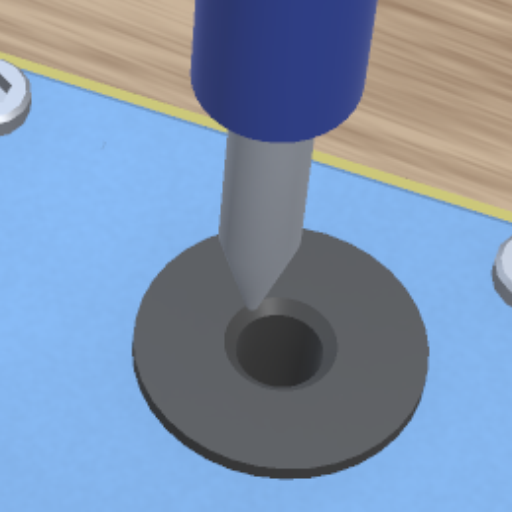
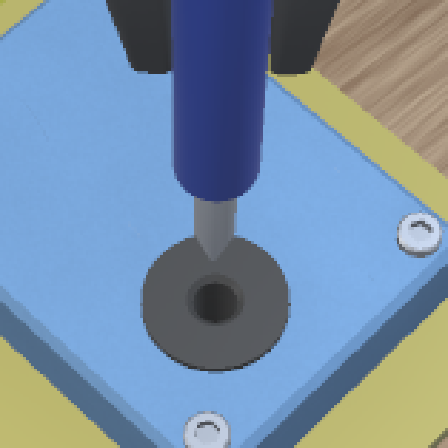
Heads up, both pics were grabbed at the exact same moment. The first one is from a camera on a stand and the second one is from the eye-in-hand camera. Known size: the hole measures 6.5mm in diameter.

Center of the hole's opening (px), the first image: (280,343)
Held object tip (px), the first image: (252,305)
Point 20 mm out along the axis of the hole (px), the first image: (310,178)
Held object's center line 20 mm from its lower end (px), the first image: (271,129)
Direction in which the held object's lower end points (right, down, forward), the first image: [0.05, 0.55, 0.83]
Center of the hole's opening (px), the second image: (215,299)
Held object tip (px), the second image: (213,258)
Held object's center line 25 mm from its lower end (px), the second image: (216,166)
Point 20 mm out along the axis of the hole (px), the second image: (215,236)
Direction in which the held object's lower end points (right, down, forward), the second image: [-0.03, 0.39, 0.92]
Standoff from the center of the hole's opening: 0.71 cm
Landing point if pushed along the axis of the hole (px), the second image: (213,280)
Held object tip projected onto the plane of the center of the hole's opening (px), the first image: (243,360)
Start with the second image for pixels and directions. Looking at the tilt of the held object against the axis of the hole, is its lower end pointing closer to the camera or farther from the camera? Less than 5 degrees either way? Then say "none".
none
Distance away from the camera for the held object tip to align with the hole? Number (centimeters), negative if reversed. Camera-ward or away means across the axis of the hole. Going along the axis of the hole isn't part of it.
-0.32
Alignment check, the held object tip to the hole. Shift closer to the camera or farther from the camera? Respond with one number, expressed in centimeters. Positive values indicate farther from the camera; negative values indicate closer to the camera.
-0.32
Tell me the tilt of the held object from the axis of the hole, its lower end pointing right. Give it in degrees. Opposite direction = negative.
-0.8
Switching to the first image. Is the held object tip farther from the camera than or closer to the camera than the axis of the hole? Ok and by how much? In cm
0.20 cm closer
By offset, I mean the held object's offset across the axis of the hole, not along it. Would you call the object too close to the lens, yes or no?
Yes
